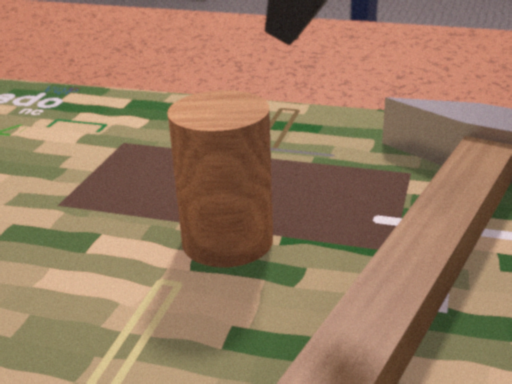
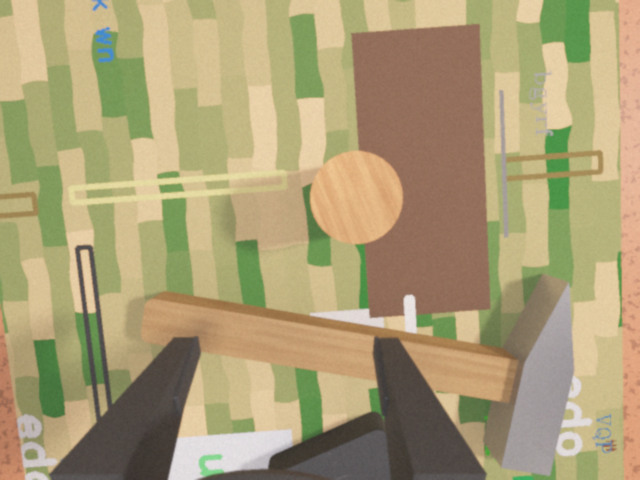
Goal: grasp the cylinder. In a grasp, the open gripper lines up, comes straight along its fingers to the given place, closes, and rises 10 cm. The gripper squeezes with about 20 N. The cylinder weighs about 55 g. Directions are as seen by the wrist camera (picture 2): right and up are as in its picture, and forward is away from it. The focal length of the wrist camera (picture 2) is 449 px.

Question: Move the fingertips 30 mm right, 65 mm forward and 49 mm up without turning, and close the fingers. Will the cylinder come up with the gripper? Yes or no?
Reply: Yes

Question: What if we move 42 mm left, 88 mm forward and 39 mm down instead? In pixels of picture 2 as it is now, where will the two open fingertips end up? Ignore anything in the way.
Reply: [166, 378] and [277, 378]

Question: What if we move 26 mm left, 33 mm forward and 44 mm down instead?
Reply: [159, 429] and [302, 429]
